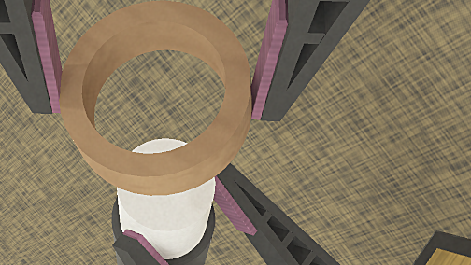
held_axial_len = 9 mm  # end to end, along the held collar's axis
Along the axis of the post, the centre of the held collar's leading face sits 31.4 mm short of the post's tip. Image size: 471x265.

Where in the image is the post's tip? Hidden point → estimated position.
(166, 184)
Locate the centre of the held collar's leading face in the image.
(160, 110)
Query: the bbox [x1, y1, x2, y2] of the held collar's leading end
[72, 30, 251, 196]
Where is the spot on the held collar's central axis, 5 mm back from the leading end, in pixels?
(156, 97)
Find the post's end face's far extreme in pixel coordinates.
(168, 138)
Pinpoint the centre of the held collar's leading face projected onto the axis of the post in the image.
(170, 118)
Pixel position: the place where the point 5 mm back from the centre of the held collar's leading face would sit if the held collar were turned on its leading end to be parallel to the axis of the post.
(161, 97)
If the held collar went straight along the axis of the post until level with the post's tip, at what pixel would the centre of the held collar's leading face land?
(157, 178)
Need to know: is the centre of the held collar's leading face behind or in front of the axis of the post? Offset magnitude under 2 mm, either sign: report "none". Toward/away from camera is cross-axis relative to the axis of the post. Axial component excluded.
none
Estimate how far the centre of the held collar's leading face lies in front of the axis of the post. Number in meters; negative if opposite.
-0.0012
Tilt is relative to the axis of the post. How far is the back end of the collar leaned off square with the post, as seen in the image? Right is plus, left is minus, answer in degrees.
-9°
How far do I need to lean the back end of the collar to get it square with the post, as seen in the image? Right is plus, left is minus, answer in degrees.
9°
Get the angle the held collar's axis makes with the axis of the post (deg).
9
